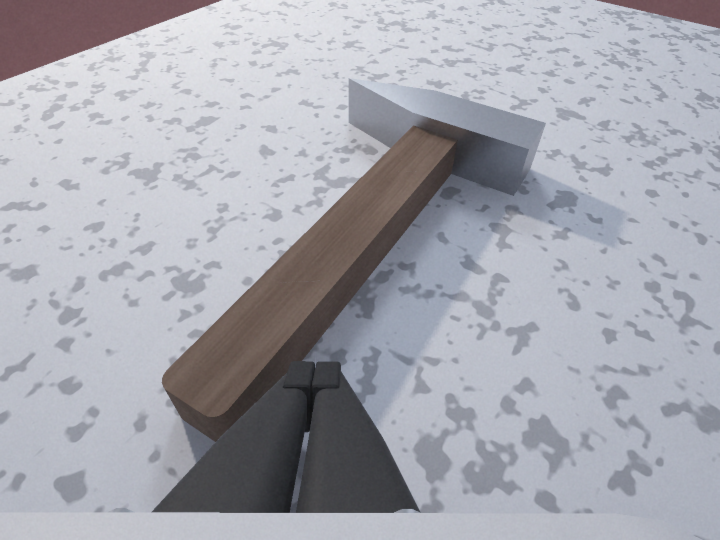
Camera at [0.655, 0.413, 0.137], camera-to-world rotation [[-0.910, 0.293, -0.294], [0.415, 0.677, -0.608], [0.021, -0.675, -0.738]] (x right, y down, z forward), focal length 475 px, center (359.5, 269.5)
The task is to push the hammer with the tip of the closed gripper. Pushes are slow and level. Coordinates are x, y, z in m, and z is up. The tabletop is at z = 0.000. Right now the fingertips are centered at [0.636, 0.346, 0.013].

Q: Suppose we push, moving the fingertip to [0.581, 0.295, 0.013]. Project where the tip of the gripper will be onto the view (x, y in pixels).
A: [402, 223]

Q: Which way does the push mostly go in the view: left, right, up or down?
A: up

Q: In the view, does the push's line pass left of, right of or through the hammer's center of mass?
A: Through it

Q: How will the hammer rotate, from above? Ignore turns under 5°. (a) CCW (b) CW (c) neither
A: c
